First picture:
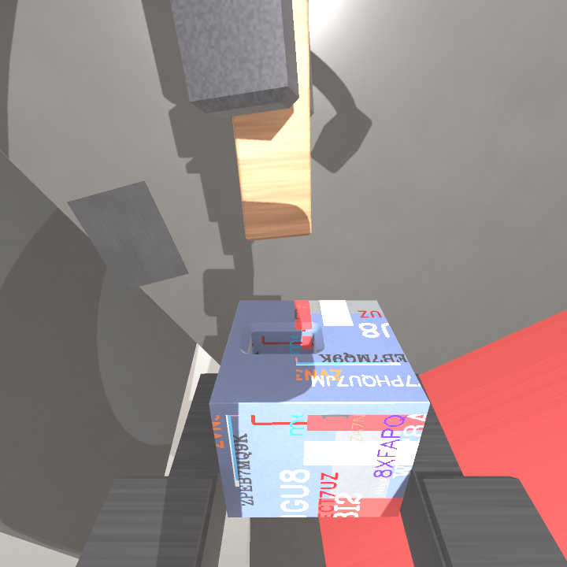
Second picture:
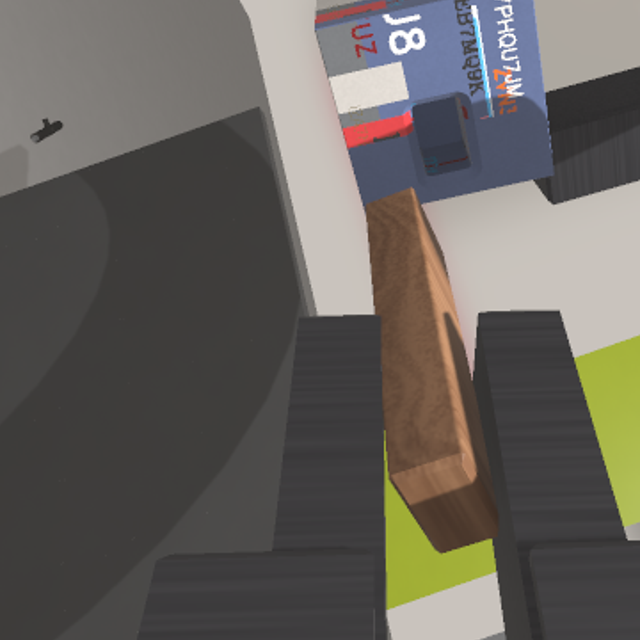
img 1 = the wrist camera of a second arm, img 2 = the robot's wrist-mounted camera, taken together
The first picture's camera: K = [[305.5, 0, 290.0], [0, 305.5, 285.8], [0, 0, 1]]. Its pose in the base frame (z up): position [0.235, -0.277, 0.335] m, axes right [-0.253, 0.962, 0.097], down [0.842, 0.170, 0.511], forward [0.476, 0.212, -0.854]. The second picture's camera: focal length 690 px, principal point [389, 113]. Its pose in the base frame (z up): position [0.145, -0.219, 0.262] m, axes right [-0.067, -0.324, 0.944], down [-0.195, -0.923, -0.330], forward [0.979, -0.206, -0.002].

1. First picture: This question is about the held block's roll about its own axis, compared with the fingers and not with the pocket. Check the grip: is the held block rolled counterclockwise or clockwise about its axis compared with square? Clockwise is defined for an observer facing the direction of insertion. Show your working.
Across its tip, its midline runs from [248, 236] to [305, 231]
Square in the fingers, that would run from [249, 233] to [305, 234]
So it's rolled about 20° counterclockwise
Answer: counterclockwise
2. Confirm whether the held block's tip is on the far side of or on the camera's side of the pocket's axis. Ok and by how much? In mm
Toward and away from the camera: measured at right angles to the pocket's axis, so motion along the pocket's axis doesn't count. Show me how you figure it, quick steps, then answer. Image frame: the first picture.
The first picture: tip at [277, 233], pocket at [282, 336]
The second picture: tip at [404, 227], pocket at [443, 141]
Let g be the gap along the axis, d the offset away from the first picture's camera, and s the offset to the right in the first picture
s ≈ -0.9 mm
In the first picture it looks 27.0 mm out along the axis: 0.81 g + 0.59 d = 27.0
In the second picture it looks -11.2 mm across the axis (right is positive): -1.0 d + 0.05 s = -11.2
Solving: g = 25.2 mm, d = 11.2 mm
Answer: far side, 11.2 mm
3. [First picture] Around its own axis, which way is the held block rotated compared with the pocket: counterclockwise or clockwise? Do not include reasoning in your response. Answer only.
counterclockwise
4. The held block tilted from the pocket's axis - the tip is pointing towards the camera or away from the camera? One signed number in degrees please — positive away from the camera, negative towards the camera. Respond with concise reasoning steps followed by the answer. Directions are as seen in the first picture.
If it were straight, the held block would be seen about 73° from end-on
It's seen about 73° from end-on
Its tail end leans 73 - 73 = 0°
Answer: 0
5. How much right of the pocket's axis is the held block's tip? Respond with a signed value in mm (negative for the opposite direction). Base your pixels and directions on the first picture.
-0.9
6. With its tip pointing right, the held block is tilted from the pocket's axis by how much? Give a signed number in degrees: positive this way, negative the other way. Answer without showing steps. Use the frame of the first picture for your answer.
2
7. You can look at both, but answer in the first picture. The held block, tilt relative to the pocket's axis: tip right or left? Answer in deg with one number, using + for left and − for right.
-2
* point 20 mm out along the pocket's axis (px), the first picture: [281, 268]
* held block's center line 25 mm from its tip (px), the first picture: [270, 128]
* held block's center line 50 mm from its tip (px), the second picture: [447, 490]
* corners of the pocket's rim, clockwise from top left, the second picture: [411, 110], [460, 99], [474, 171], [427, 182]
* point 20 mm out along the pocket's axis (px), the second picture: [459, 192]
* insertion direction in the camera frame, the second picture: [-0.07, -0.44, 0.89]
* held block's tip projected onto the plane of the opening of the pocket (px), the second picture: [393, 158]
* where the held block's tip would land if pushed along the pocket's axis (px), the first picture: [278, 314]
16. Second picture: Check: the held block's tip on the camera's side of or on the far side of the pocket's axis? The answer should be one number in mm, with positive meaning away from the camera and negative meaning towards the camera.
1.2
